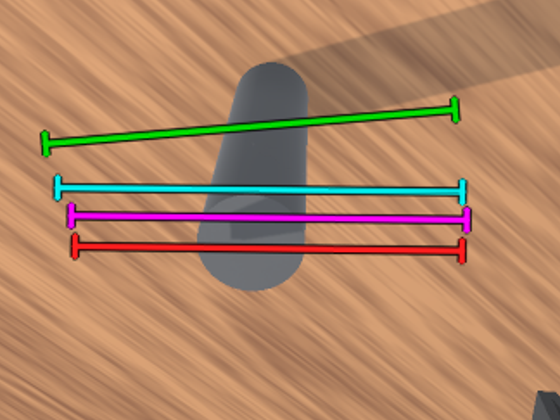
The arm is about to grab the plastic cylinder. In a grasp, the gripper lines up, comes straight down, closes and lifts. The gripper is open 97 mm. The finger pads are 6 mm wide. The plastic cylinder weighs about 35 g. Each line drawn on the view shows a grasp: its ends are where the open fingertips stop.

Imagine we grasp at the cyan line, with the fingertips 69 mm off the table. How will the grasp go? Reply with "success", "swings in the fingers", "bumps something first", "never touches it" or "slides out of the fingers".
success
